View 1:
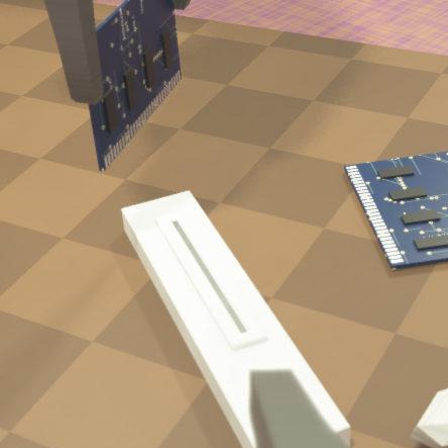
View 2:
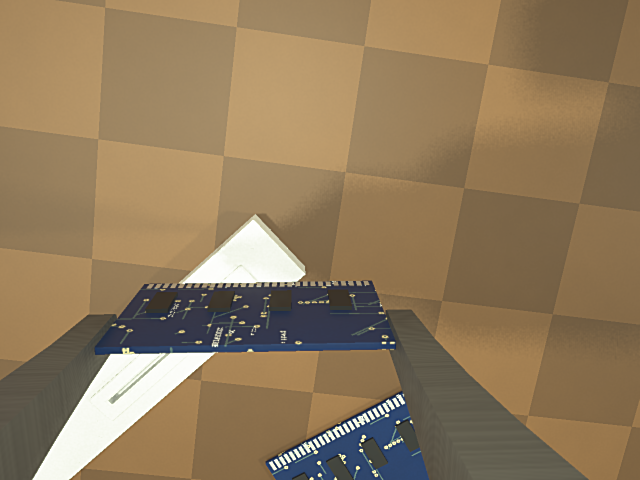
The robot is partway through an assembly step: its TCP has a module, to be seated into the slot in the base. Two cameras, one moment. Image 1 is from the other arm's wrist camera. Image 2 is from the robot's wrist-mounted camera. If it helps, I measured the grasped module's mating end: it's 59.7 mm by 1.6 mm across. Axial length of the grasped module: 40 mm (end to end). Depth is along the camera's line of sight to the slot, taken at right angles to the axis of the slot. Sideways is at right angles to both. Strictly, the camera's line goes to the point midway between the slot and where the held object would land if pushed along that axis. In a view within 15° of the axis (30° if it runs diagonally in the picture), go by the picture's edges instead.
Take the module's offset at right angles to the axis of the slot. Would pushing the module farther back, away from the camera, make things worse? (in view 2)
No

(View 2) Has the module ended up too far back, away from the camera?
No

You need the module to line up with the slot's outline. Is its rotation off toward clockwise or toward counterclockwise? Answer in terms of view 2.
It's off toward clockwise.

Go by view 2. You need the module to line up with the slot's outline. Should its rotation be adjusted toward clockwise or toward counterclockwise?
It should be adjusted toward counterclockwise.

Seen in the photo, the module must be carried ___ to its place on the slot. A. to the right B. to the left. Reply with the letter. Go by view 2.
B
